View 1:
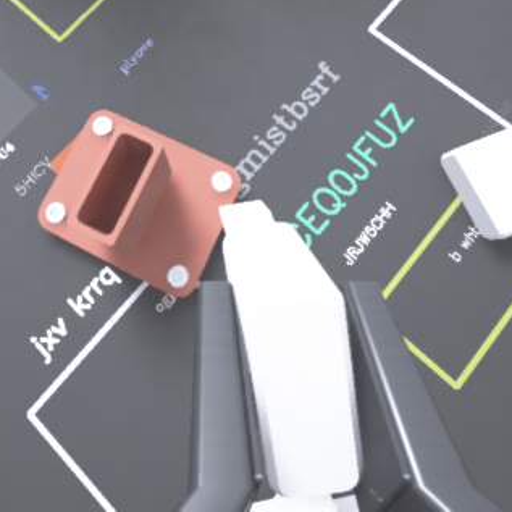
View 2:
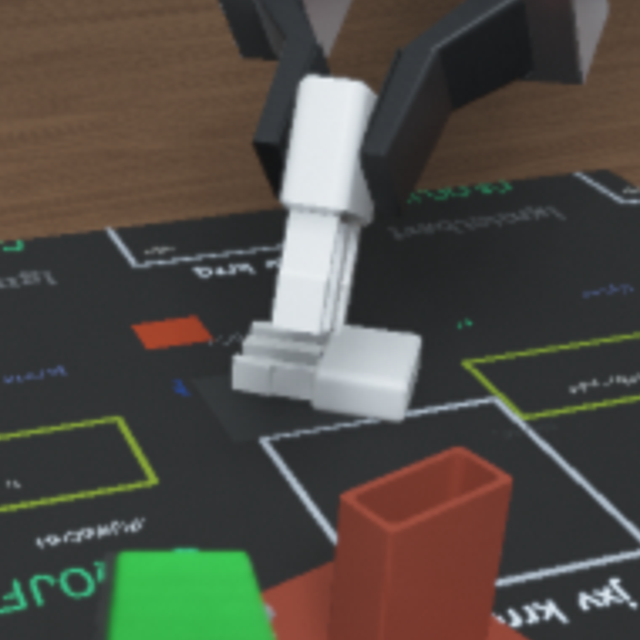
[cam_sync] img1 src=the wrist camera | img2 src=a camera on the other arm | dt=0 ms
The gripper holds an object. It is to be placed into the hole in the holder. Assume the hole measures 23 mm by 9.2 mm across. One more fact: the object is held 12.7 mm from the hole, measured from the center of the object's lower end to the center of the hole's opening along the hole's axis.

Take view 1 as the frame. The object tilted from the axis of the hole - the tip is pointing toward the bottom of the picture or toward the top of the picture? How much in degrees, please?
up, 25°

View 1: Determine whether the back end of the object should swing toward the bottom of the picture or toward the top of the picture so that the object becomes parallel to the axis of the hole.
up
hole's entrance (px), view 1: (115, 182)
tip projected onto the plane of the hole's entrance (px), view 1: (242, 254)
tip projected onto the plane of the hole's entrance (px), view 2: (303, 397)
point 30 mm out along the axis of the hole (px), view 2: (449, 310)
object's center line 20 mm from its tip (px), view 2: (328, 208)
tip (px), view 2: (308, 330)
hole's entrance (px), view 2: (427, 487)

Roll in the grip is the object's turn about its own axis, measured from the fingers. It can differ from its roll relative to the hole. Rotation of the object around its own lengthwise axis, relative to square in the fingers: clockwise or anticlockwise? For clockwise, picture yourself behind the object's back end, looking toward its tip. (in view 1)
anticlockwise
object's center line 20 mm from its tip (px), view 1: (270, 309)

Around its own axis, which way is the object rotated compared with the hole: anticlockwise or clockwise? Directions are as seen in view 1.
anticlockwise

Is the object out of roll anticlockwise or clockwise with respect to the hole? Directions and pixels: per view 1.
anticlockwise
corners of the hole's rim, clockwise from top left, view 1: (121, 130), (156, 146), (109, 238), (73, 219)
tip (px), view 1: (247, 253)

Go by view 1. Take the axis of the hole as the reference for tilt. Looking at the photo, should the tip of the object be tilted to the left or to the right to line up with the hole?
To the right.
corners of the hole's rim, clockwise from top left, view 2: (350, 497), (459, 451), (502, 478), (392, 526)
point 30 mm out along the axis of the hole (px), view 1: (84, 152)

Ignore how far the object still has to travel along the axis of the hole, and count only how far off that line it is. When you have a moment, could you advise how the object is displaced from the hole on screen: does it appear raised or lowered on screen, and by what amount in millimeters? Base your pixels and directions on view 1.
Lowered, 15.9 mm

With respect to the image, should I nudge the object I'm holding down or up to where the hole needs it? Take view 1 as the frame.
up

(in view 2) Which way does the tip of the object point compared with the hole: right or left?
Left
